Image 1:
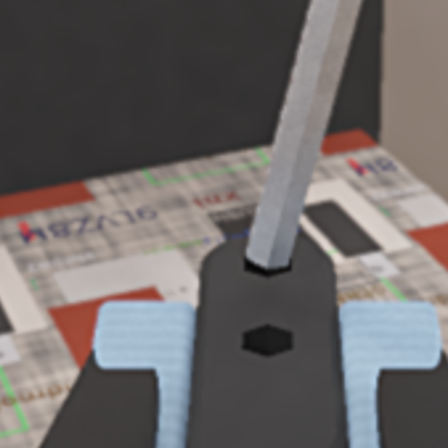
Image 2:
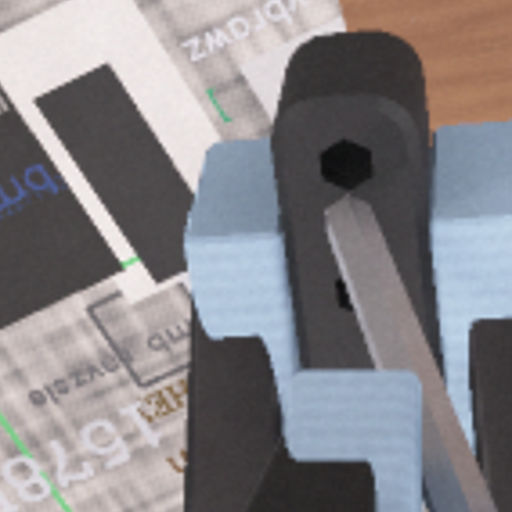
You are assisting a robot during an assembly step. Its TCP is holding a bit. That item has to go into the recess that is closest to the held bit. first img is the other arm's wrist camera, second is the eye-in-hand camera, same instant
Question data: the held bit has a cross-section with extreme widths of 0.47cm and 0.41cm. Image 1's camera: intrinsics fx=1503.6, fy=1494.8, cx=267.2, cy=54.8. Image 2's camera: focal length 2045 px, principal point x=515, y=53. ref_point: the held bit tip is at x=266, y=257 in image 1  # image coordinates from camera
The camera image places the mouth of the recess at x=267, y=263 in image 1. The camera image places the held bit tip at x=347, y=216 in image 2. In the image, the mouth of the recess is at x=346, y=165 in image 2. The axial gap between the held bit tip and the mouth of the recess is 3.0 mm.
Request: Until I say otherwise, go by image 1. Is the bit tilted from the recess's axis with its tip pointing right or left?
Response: Left
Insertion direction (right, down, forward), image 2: [-0.01, -0.40, 0.92]

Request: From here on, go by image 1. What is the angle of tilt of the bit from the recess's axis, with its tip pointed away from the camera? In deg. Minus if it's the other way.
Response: -1

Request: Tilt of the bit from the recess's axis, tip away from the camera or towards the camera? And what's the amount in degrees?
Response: 1° towards
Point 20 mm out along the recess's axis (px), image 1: x=267, y=83
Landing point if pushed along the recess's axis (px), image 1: x=266, y=284
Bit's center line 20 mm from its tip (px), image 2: x=388, y=321
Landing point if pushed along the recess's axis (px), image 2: x=349, y=201
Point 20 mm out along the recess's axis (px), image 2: x=331, y=273

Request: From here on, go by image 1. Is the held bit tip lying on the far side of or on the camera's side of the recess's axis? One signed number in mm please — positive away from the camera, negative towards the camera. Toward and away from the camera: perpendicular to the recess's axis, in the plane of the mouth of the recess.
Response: -4

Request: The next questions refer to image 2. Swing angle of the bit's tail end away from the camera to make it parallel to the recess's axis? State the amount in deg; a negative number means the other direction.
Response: 4
